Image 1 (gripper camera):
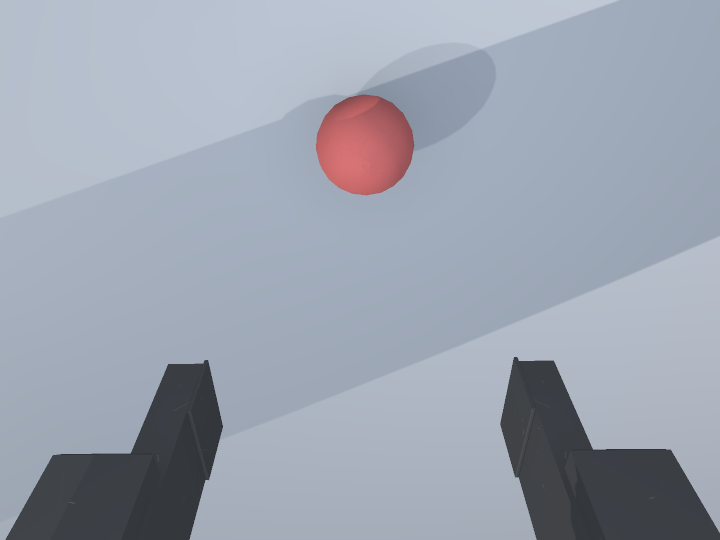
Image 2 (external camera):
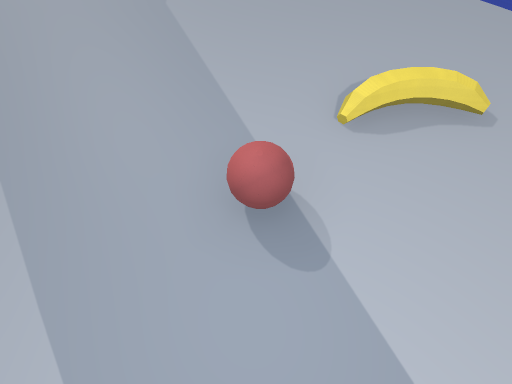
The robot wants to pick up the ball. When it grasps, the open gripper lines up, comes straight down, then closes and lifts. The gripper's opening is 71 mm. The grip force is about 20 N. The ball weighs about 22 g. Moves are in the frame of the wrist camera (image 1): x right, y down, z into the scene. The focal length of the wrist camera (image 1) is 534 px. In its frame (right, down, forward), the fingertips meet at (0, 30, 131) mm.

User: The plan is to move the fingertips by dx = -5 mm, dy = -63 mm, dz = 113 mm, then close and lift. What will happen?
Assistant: A finger catches its edge, and pushes it aside.
